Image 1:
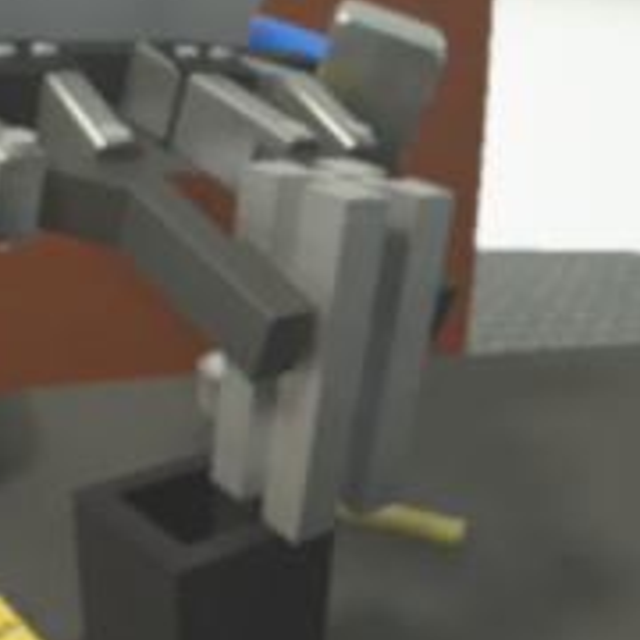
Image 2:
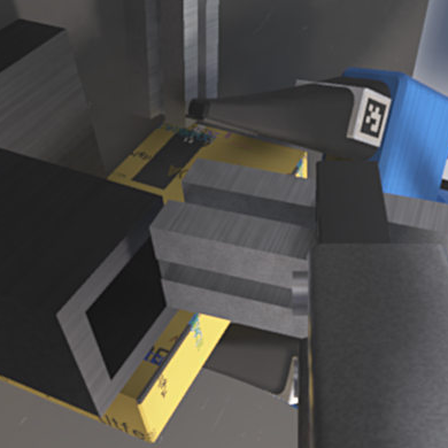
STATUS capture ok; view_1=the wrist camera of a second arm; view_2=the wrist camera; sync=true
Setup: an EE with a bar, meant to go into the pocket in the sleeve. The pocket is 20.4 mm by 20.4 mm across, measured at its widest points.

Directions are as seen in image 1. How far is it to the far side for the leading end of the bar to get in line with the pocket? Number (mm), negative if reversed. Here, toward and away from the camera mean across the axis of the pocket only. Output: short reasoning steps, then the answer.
Image 1: tip at (302, 491), pocket at (201, 501)
Image 2: tip at (182, 232), pocket at (131, 307)
Let g be the gap along the axis, d the offset away from image 1's camera, and s the offset to the right in image 1
s ≈ 15.8 mm
In image 1 it looks 1.5 mm out along the axis: 0.88 g + 0.47 d - 0.03 s = 1.5
In image 2 it looks 3.5 mm out along the axis: 0.88 g - 0.45 d - 0.15 s = 3.5
Solving: g = 4.5 mm, d = -4.2 mm
Answer: 4.2
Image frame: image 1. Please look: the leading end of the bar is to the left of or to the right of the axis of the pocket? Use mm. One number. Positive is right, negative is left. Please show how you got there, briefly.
Tip at (302, 491), pocket at (201, 501)
Gap along the axis ≈ 4.5 mm
Pushed straight in, it lands at (301, 517)
Its miss has a component of 100.2 px right
Scale that way ≈ 6.36 px/mm
Offset = 100.2 / 6.36 = 15.8 mm
Answer: 15.8
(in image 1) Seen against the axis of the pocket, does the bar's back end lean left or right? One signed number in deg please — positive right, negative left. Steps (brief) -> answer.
Tip at (302, 491)
30 mm back along its center line: (330, 306)
If it were straight, that would be at (313, 300)
The difference has a component of 15.9 px right
At about 7.17 px/mm, that's 15.9 / 7.17 = 2.2 mm
Its back end leans asin(2.2 / 30) = 4° that way, so its tip points left
Answer: 4
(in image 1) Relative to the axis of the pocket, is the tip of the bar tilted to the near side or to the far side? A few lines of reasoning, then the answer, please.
Tip at (302, 491)
30 mm back along its center line: (330, 306)
If it were straight, that would be at (313, 300)
The difference has a component of 4.6 px to the near side
At about 1.89 px/mm, that's 4.6 / 1.89 = 2.4 mm
Its back end leans asin(2.4 / 30) = 5° that way, so its tip points to the far side
Answer: Far side
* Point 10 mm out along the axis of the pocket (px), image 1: (201, 444)
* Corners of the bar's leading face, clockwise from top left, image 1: (211, 477), (308, 447), (393, 505), (295, 544)
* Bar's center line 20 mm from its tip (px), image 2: (284, 253)
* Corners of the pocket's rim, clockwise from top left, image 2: (152, 233), (168, 304), (111, 381), (84, 312)
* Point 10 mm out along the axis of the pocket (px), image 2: (178, 324)
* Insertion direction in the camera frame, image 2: [-0.92, -0.28, 0.27]
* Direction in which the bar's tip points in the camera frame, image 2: [-0.96, -0.20, 0.20]
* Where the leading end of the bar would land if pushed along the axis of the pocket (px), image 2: (161, 225)
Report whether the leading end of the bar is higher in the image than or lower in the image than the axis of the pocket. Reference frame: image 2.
Higher
